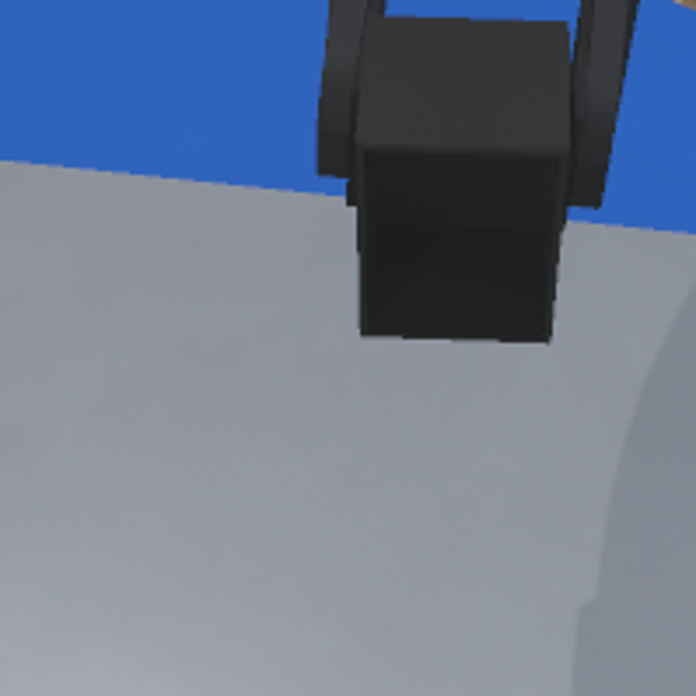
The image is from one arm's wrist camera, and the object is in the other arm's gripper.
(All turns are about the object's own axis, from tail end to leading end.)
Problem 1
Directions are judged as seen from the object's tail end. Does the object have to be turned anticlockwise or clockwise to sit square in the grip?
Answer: anticlockwise

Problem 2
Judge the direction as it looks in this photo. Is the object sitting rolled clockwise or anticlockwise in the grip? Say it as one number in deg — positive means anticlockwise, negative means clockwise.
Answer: 3

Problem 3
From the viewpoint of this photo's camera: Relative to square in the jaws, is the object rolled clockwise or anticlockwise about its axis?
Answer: anticlockwise
